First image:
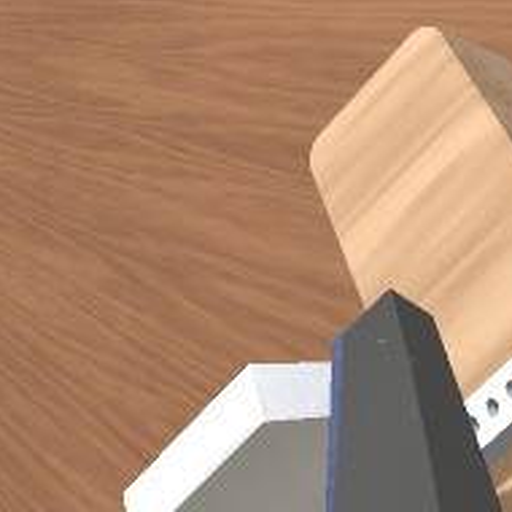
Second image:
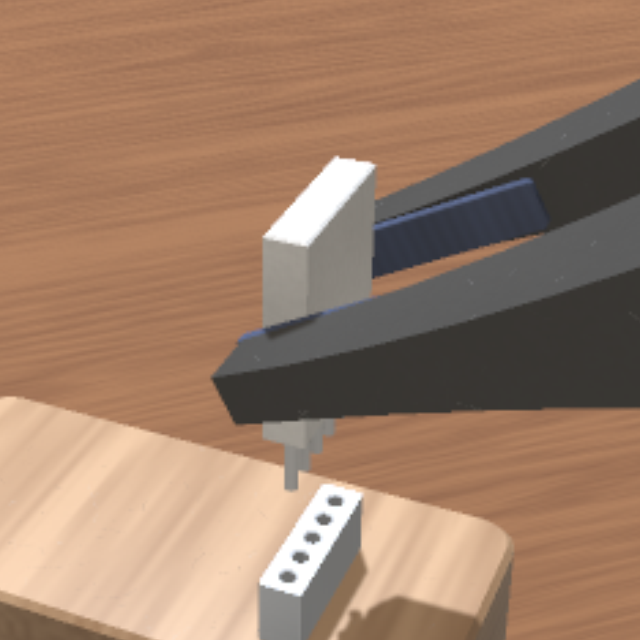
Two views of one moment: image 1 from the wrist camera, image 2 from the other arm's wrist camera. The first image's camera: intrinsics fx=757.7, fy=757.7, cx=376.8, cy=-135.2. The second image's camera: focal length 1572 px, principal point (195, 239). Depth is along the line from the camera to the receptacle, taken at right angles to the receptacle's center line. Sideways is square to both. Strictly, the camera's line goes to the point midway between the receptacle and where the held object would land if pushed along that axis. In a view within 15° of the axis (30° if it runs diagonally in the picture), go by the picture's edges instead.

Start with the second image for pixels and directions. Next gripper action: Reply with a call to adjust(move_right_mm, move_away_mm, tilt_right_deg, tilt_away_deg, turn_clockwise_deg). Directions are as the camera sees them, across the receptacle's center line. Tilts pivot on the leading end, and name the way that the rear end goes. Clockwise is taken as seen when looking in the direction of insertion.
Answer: adjust(-0.2, -0.1, 0, 0, 0)
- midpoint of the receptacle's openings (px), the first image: (471, 426)
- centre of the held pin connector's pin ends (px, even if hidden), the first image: (411, 433)
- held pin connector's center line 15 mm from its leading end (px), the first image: (313, 444)
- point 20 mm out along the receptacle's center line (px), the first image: (357, 438)
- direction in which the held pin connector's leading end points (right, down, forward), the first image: [0.67, 0.40, 0.63]
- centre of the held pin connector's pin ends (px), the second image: (316, 450)
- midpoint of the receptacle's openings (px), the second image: (312, 536)
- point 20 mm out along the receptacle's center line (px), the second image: (315, 382)
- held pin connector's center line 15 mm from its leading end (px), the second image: (318, 328)
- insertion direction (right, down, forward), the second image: [0.02, 0.88, 0.47]
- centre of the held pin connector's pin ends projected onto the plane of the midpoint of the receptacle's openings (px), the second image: (314, 536)
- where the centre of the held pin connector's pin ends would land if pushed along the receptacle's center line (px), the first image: (473, 426)
